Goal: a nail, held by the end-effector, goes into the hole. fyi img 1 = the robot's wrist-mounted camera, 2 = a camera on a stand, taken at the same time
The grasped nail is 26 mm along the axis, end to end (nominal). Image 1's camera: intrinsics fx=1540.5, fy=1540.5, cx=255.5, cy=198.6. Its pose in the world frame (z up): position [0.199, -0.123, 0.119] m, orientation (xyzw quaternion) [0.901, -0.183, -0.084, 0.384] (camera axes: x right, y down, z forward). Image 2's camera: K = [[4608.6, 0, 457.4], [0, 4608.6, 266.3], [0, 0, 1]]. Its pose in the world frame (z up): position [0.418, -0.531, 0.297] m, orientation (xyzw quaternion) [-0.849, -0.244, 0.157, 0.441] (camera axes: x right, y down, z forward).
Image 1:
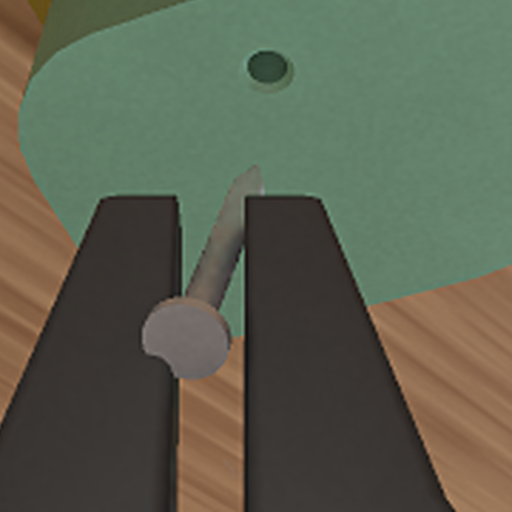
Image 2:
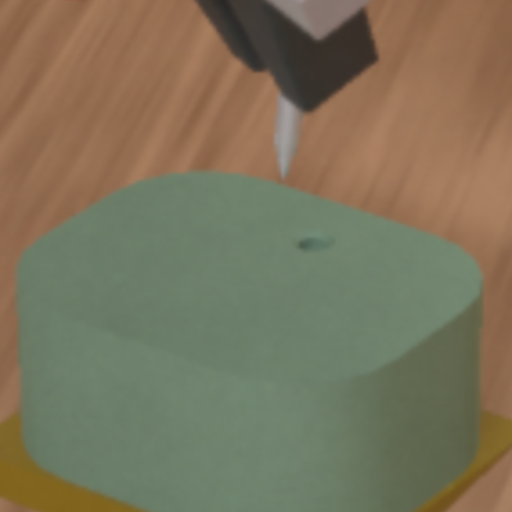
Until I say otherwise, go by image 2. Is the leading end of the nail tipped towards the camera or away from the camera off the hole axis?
towards

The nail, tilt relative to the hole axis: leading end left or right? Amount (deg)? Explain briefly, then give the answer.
Leading end at (283, 177)
10 mm back along its center line: (292, 87)
If it were straight, that would be at (283, 93)
The difference has a component of 9.2 px right
At about 9.44 px/mm, that's 9.2 / 9.44 = 1.0 mm
Its tail end leans asin(1.0 / 10) = 6° that way, so its leading end points left
Final answer: left, 6°

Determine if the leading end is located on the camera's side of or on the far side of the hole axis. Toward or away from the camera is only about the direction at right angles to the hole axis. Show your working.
Image 2: leading end at (283, 177), hole at (313, 240)
Image 1: leading end at (257, 166), hole at (266, 71)
Let g be the gap along the axis, d the offset away from image 2's camera, and s the offset to the right in image 2
s ≈ -3.2 mm
In image 2 it looks 6.7 mm out along the axis: 0.88 g + 0.47 d = 6.7
In image 1 it looks -0.1 mm across the axis (right is positive): -0.89 d + 0.46 s = -0.1
Solving: g = 8.4 mm, d = -1.5 mm
Final answer: camera's side

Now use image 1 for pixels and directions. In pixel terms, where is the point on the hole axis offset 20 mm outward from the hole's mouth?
(252, 225)

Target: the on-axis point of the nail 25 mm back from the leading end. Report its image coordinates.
(189, 332)

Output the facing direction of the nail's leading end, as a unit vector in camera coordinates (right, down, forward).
[0.19, -0.47, 0.86]

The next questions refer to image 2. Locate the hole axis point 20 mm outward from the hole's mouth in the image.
(313, 74)

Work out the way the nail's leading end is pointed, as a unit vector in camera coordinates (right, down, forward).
[-0.11, 0.96, 0.27]

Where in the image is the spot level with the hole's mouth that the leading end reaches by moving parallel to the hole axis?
(283, 247)

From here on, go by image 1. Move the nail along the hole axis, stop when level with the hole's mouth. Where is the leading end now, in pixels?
(262, 105)

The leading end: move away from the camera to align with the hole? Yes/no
no
